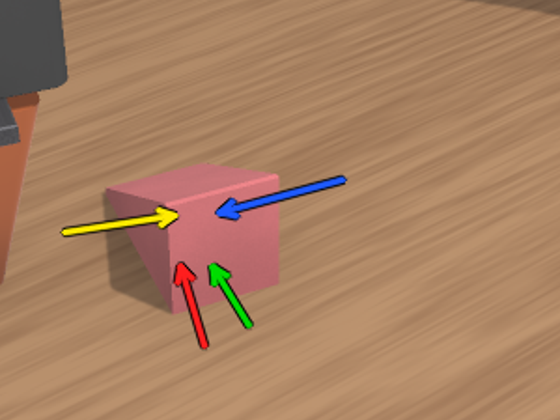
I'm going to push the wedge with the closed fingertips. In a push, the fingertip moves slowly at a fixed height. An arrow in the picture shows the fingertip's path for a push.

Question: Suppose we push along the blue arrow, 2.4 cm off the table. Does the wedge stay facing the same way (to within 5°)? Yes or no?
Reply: No
